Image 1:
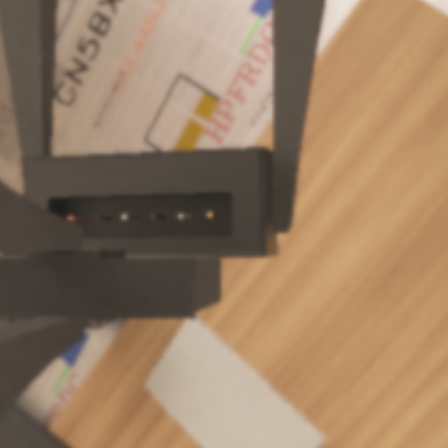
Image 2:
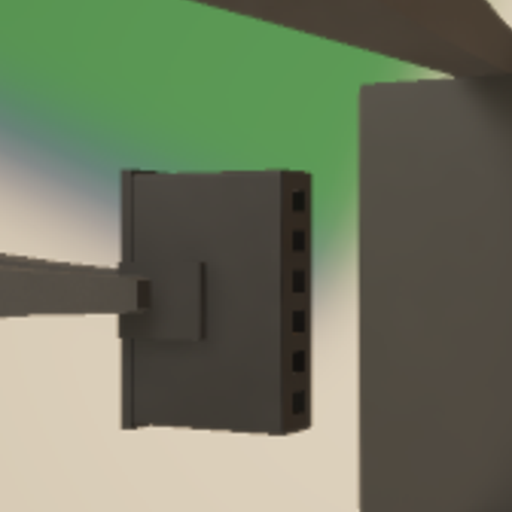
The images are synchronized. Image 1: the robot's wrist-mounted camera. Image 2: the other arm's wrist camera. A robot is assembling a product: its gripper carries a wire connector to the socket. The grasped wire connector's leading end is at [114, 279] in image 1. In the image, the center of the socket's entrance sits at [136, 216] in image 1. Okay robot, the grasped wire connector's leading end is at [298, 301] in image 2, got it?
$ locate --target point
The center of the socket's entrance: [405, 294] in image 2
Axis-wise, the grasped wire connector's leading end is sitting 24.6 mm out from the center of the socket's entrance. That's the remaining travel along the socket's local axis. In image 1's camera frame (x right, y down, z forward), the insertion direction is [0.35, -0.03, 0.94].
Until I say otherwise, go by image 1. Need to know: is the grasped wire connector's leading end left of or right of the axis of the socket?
Right
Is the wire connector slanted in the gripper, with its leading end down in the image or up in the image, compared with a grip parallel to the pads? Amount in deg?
0°
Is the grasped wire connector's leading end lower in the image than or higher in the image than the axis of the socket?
Lower
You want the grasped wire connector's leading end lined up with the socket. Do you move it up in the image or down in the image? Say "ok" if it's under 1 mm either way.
Up
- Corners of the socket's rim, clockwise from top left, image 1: [47, 197], [232, 191], [232, 236], [47, 239]
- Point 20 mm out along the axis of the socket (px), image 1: [110, 214]
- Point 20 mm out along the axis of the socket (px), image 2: [277, 292]
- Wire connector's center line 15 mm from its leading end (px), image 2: [216, 299]
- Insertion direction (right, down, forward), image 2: [0.91, -0.01, -0.41]
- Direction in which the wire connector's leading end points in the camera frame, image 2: [0.91, -0.01, -0.41]
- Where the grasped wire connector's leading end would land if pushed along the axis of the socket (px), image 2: [446, 304]
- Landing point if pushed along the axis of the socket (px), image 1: [145, 274]
